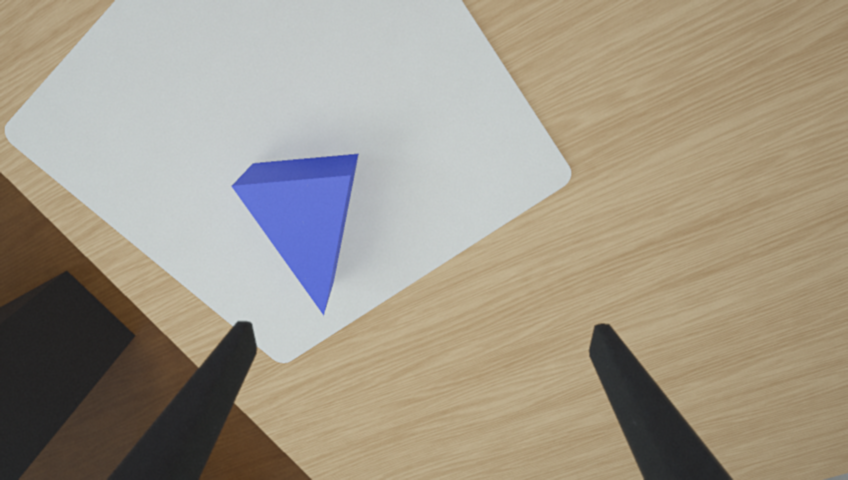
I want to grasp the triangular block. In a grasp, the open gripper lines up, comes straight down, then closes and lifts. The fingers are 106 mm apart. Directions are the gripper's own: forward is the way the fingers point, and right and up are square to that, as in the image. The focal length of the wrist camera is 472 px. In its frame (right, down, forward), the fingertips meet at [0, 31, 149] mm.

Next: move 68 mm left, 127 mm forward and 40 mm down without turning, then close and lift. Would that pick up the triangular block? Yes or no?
Yes

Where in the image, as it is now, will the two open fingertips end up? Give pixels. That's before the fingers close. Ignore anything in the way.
[219, 244] and [398, 246]

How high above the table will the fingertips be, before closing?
25 mm

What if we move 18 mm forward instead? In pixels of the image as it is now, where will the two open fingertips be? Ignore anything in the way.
[271, 301] and [575, 304]

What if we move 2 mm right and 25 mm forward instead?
[281, 290] and [574, 293]

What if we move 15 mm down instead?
[262, 370] and [583, 373]

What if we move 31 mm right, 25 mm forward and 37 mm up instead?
[356, 196] and [683, 199]
